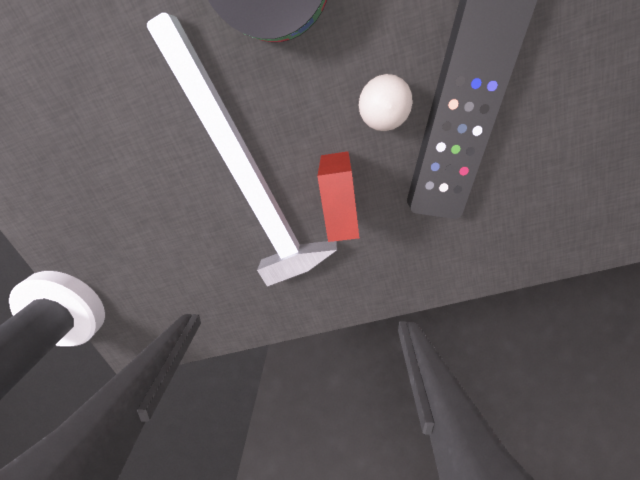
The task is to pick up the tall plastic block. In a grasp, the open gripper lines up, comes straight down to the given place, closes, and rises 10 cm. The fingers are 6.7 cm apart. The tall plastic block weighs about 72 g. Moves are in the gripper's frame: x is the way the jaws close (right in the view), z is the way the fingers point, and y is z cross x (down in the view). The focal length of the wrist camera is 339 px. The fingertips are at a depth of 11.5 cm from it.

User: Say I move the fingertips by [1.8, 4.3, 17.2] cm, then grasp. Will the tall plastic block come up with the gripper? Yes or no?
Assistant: No
